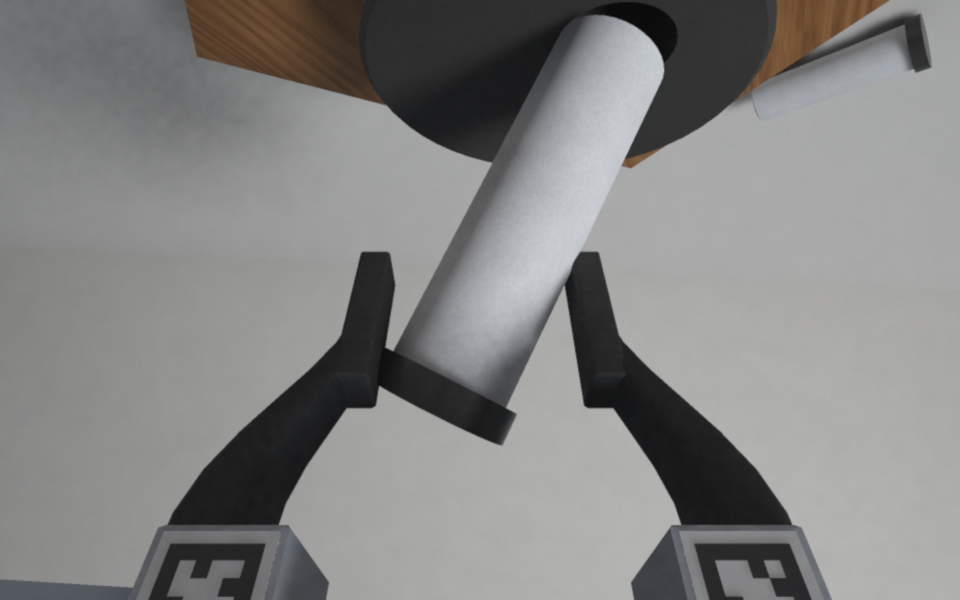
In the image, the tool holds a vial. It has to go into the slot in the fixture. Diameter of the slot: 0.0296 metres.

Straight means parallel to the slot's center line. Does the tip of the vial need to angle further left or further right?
Further left
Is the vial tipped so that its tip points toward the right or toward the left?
Its tip points toward the right.
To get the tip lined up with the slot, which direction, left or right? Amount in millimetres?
right, 0.9 mm
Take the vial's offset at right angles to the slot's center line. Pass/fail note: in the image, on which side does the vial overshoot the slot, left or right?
Left
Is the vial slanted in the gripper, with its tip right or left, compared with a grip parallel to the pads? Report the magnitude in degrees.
right, 26.3°
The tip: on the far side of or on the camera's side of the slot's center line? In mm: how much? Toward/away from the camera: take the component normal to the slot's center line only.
camera's side, 2.9 mm
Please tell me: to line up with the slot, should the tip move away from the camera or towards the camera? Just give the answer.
away
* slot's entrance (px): (614, 47)
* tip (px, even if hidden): (610, 57)
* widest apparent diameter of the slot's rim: 125 px
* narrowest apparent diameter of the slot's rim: 80 px
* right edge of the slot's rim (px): (677, 40)
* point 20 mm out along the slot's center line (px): (614, 120)
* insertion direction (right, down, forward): [0.05, -0.98, 0.21]
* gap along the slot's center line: 4.9 mm
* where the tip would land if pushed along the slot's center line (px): (610, 40)
